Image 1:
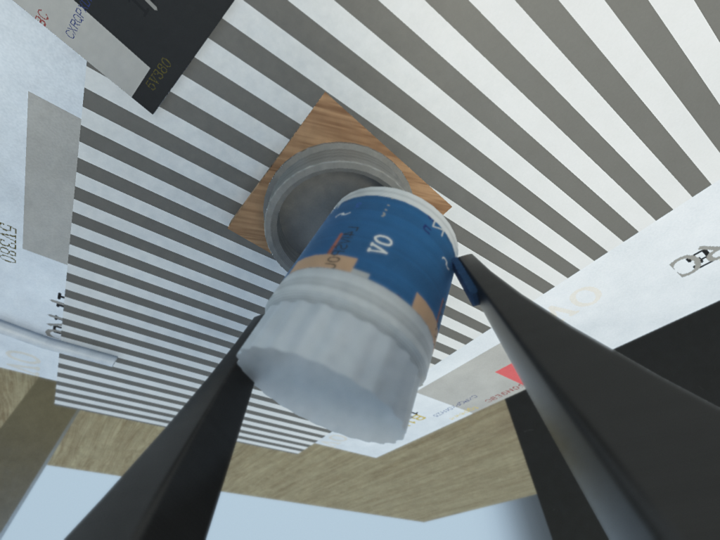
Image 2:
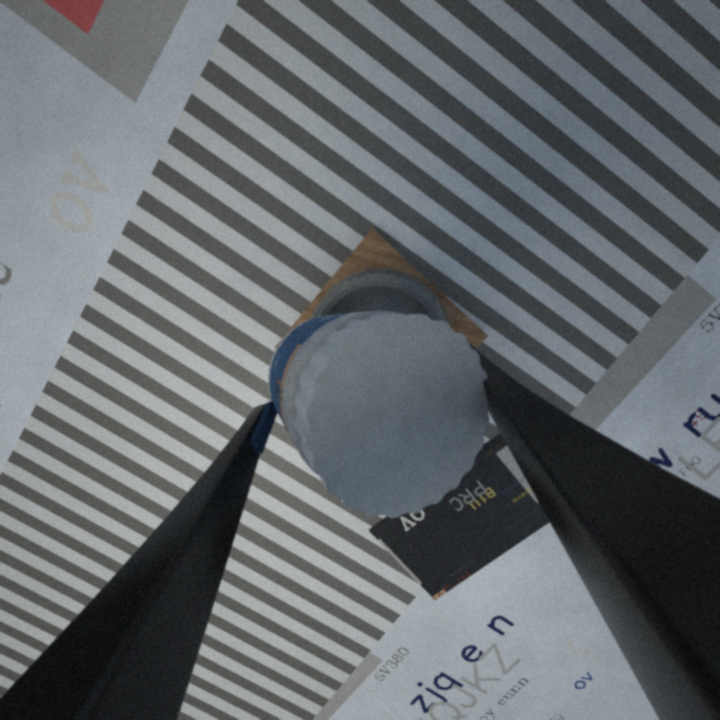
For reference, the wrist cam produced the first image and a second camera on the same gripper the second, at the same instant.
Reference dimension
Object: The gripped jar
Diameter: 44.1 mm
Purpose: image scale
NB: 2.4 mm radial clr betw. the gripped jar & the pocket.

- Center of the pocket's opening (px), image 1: (341,234)
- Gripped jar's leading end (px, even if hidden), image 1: (392,240)
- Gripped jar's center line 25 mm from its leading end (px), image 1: (366,296)
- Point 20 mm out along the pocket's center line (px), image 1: (342,267)
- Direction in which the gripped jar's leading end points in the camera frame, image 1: [0.36, -0.69, 0.62]
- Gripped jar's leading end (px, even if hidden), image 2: (330,376)
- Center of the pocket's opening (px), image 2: (377,348)
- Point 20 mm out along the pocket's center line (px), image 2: (376,362)
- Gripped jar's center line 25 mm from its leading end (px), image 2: (353,389)
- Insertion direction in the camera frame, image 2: [0.07, -0.26, 0.96]
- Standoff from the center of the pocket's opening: 15.7 mm
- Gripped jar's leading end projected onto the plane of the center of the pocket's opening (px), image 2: (336,364)
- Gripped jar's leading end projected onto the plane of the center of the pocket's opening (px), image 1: (386,217)
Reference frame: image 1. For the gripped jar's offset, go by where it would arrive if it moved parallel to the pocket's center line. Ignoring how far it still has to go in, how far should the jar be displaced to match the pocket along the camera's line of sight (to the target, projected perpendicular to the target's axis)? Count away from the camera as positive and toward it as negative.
+4.7 mm
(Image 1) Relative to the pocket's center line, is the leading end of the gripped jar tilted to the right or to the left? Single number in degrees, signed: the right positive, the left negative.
26
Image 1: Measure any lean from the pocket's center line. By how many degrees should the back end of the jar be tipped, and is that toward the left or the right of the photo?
26°, toward the right.
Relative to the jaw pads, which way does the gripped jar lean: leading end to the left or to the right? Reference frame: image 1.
Right
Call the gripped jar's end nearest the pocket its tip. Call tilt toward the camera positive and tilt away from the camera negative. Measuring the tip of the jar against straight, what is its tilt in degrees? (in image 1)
+6°
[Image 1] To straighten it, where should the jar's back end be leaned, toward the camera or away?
It should be leaned toward the camera.
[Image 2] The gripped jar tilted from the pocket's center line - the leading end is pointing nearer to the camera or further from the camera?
Further
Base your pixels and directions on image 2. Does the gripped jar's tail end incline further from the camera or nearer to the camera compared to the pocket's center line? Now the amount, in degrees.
17° nearer
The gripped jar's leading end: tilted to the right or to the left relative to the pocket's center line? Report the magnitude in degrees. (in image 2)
21° left
